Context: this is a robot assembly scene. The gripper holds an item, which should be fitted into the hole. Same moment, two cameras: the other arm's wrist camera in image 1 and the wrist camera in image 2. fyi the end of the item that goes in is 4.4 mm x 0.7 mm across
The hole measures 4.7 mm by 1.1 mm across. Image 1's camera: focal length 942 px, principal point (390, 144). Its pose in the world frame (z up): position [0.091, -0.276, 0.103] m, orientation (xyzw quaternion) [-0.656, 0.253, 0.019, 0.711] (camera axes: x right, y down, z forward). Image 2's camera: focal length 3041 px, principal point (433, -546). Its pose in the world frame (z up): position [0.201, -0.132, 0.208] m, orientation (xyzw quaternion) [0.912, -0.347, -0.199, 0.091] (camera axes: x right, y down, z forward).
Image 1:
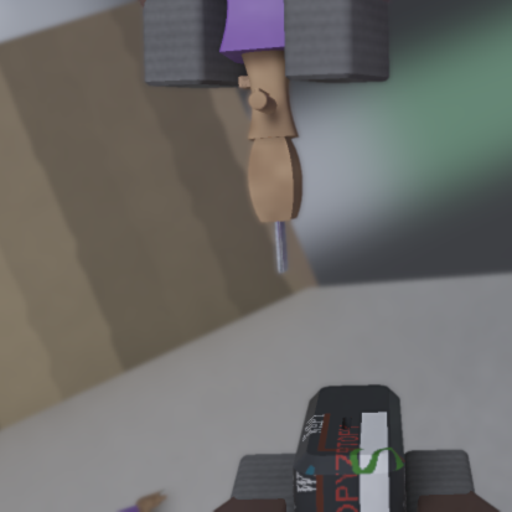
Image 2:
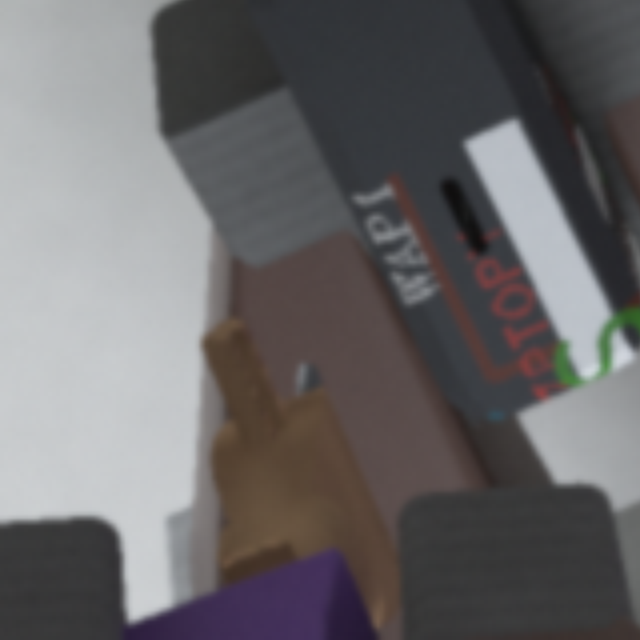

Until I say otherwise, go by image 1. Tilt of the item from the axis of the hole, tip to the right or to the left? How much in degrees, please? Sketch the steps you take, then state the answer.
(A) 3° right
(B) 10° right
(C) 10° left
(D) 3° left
Tip at (283, 271)
30 mm back along its center line: (265, 19)
If it were straight, that would be at (277, 16)
The difference has a component of 12.8 px to the left
At about 8.5 px/mm, that's 12.8 / 8.5 = 1.5 mm
Its tail end leans asin(1.5 / 30) = 3° that way, so its tip points to the right
So: A
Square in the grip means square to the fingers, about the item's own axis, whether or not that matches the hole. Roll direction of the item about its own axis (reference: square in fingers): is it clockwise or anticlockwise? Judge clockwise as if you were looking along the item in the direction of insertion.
anticlockwise
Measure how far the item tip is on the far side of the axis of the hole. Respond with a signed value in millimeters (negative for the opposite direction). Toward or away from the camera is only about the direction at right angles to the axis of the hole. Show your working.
Image 1: tip at (283, 271), hole at (346, 423)
Image 2: tip at (323, 400), hole at (464, 216)
Let g be the gap along the axis, d the offset away from image 1's camera, and s the offset to the right in image 1
s ≈ -7.0 mm
In image 1 it looks 17.4 mm out along the axis: 0.95 g + 0.3 d + 0.01 s = 17.4
In image 2 it looks 7.2 mm out along the axis: 0.43 g - 0.84 d - 0.33 s = 7.2
Solving: g = 17.4 mm, d = 3.1 mm
So: 3.1
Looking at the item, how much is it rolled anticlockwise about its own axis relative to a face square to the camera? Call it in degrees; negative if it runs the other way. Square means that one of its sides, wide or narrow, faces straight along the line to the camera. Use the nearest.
-9
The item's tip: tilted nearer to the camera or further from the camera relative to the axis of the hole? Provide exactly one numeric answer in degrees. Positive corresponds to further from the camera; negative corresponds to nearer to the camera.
-4
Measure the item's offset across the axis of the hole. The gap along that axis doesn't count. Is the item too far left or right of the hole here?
left
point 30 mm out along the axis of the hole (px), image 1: (341, 164)
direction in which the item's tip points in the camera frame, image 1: [0.08, 1.00, -0.04]
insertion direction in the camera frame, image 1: [0.02, 1.00, 0.02]
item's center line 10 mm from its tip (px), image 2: (309, 509)
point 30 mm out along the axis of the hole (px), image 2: (508, 528)
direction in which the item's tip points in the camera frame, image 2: [0.02, -0.16, 0.99]
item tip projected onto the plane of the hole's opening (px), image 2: (317, 233)
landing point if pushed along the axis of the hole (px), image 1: (286, 417)
